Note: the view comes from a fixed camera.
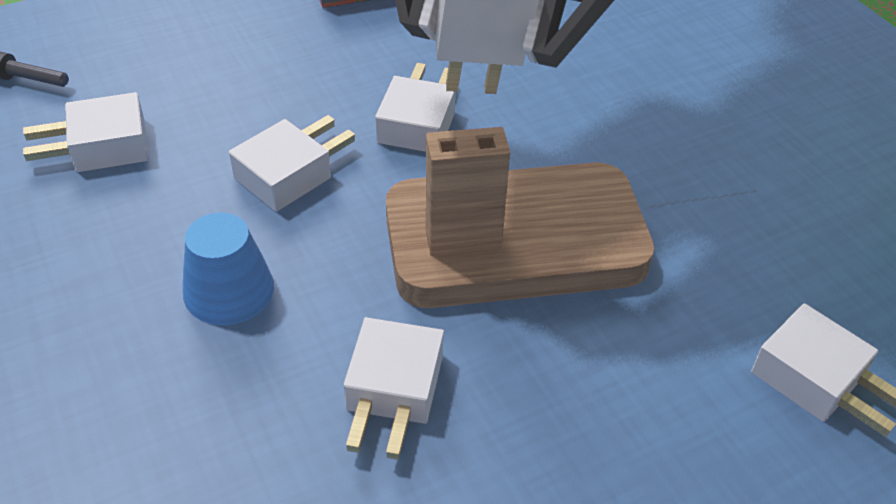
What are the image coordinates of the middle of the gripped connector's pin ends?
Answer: [470, 88]
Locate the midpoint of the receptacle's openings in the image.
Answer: [468, 143]
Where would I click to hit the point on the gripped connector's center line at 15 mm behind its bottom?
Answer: [481, 33]
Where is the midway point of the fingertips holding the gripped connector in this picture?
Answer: [478, 45]
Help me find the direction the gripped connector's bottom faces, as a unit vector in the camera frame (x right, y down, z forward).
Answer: [-0.12, 0.59, 0.80]
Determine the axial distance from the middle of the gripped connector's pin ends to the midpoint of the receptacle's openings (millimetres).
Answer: 9.5
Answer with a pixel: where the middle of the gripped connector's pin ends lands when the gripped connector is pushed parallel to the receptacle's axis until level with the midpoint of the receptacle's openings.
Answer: [469, 124]
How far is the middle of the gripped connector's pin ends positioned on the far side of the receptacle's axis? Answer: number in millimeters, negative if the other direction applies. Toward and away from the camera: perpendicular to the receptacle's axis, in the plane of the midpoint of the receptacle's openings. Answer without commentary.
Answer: 6.0
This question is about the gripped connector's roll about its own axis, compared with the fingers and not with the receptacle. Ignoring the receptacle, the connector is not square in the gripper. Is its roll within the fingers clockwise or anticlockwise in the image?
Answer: Anticlockwise
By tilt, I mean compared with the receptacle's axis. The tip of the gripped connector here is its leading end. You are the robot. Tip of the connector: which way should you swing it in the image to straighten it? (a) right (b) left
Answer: a
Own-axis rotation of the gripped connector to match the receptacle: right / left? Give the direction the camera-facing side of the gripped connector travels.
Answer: right
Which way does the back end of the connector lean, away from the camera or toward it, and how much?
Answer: Toward the camera, 6 degrees.
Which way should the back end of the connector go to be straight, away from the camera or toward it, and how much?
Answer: Away from the camera, 6 degrees.
